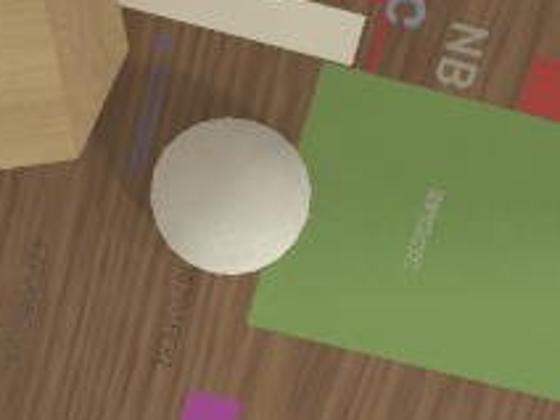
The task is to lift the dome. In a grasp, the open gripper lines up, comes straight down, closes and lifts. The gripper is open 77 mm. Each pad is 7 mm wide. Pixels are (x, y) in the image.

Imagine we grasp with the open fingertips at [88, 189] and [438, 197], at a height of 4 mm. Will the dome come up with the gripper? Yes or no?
Yes
